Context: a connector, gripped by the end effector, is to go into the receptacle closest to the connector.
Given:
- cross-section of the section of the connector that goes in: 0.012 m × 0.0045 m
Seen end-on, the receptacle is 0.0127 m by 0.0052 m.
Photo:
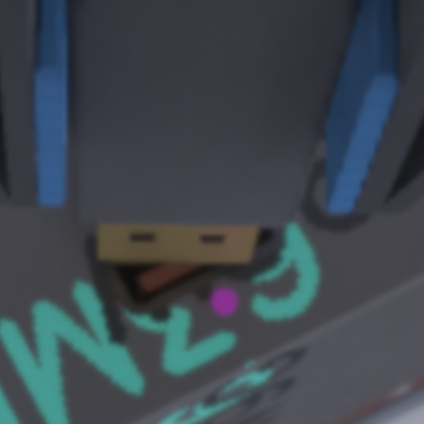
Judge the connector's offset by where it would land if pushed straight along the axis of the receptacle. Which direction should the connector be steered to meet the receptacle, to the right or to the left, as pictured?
It should be steered to the right.
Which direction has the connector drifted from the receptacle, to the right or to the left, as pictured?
It has drifted to the left.
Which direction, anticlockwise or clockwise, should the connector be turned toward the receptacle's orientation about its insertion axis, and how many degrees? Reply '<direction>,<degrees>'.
anticlockwise,29
